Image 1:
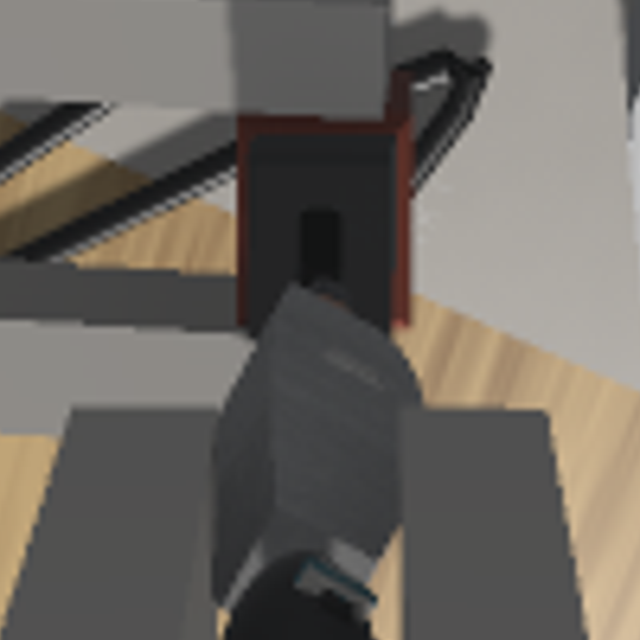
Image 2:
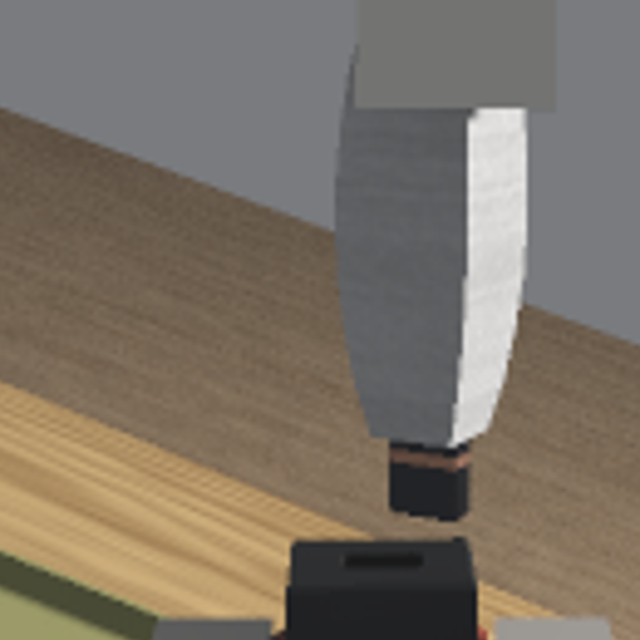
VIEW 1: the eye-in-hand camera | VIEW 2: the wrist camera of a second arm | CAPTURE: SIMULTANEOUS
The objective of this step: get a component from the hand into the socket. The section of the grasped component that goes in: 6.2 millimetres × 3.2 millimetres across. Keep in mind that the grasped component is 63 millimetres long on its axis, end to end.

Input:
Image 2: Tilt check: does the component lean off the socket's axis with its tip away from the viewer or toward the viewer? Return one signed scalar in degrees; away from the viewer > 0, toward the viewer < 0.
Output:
-1

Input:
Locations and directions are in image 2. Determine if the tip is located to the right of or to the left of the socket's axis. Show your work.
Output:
Tip at (428, 513), socket at (381, 560)
Gap along the axis ≈ 3.8 mm
Pushed straight in, it lands at (428, 560)
Its miss has a component of 47.3 px to the right
Scale that way ≈ 12.36 px/mm
Offset = 47.3 / 12.36 = 3.8 mm
=> Right

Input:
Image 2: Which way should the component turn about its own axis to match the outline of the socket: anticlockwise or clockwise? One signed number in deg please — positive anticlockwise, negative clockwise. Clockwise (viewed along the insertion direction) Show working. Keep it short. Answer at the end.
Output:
Across its tip, its midline runs from (394, 507) to (463, 518)
Matched to the socket, that would run from (390, 512) to (467, 513)
So it's rolled about 28° clockwise
=> +28

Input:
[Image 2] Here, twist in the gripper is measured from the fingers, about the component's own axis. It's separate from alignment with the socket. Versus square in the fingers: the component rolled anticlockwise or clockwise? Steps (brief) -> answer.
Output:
Across its tip, its midline runs from (394, 507) to (463, 518)
Square in the fingers, that would run from (390, 512) to (467, 513)
So it's rolled about 28° clockwise
=> Clockwise
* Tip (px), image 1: (317, 316)
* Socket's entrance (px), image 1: (320, 252)
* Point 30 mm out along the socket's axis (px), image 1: (301, 395)
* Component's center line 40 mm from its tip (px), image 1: (301, 555)
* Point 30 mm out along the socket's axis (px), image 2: (381, 187)
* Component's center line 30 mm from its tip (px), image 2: (434, 140)
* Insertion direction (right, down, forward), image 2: [0.00, 1.00, -0.04]
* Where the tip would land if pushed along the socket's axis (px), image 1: (319, 300)
